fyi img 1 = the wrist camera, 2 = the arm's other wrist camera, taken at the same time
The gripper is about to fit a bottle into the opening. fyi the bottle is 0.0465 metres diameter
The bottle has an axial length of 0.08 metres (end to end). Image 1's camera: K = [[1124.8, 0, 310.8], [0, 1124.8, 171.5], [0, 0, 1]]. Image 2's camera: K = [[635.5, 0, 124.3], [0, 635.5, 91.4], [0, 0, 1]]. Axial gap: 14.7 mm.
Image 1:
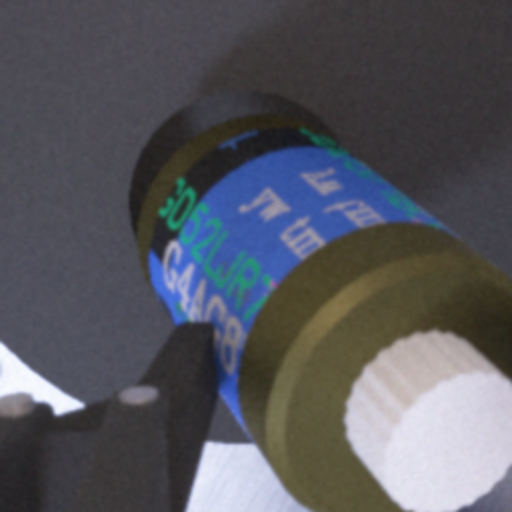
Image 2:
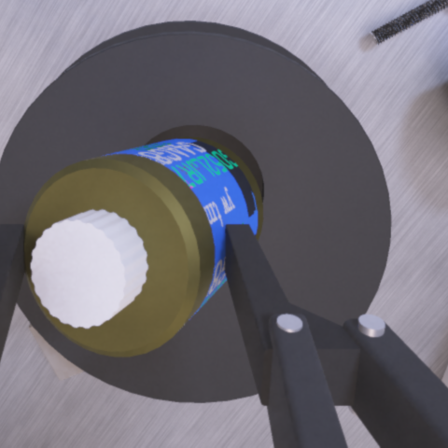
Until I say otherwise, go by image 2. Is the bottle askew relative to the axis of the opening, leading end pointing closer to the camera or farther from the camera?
Farther

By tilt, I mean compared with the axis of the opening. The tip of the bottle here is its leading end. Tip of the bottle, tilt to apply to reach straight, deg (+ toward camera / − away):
12°

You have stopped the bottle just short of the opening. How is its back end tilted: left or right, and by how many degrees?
Left, 18°
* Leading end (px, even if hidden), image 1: x=246, y=221
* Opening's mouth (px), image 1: x=243, y=202
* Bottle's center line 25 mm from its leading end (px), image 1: x=297, y=274
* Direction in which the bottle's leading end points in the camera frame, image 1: [-0.41, -0.35, 0.84]
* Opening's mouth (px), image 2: x=194, y=190
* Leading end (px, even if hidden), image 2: x=194, y=206
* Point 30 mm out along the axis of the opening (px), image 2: x=194, y=227
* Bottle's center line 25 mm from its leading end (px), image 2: x=167, y=221
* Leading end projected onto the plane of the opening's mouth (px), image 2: x=194, y=190
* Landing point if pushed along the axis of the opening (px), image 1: x=243, y=204

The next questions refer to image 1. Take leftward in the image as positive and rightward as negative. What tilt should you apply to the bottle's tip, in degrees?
-19°

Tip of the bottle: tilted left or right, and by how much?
Left by 19°
